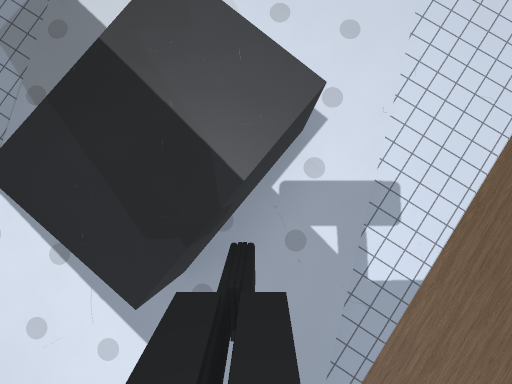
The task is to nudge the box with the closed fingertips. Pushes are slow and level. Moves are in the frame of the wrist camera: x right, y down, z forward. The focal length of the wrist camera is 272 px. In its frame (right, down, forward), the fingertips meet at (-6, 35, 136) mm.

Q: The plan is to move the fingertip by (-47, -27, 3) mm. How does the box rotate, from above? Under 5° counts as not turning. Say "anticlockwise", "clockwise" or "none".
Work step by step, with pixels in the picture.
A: The push goes from (243, 262) to (151, 207).
In the picture, it goes mostly left.
The center of mass is at (177, 145). Projected to the push's height, it's at (166, 136).
The push's line passes below the center of mass.
Pushing left, below the center of mass, turns it clockwise.
Answer: clockwise
